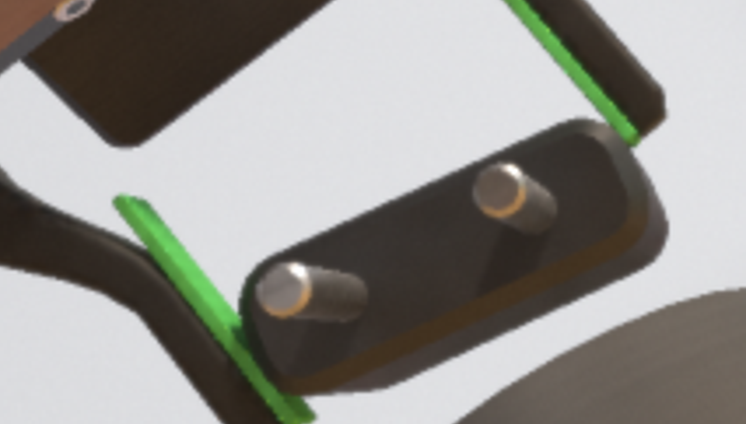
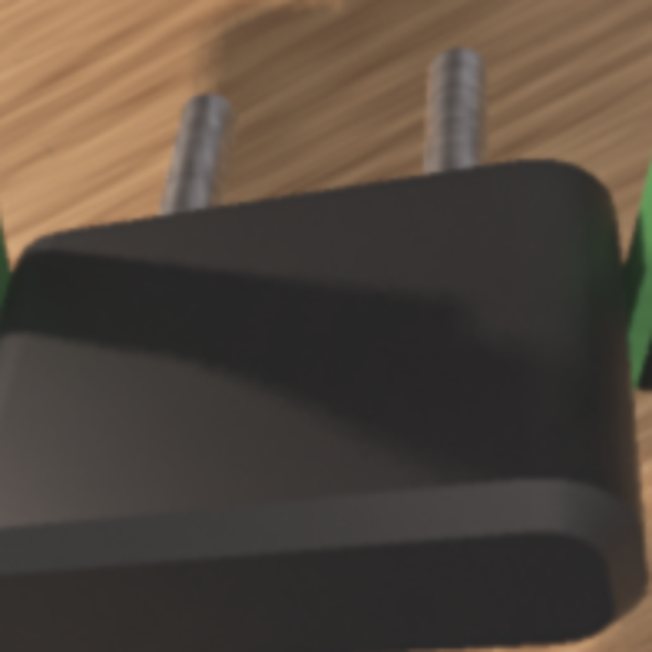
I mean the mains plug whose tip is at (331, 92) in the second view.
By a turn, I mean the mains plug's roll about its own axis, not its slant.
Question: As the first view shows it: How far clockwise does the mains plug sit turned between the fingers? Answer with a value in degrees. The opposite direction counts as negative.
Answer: 16
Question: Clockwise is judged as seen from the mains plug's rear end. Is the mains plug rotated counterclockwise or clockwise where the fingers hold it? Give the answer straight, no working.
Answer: Counterclockwise
